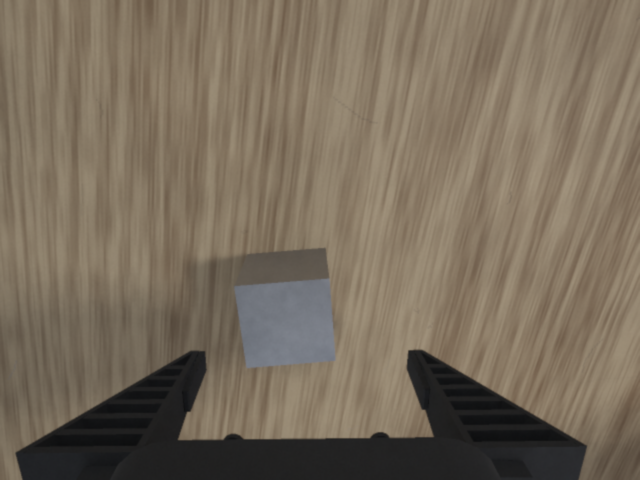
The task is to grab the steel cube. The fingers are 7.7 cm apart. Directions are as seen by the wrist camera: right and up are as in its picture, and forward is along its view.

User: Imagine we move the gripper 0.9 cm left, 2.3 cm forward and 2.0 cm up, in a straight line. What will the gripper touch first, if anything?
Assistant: Nothing
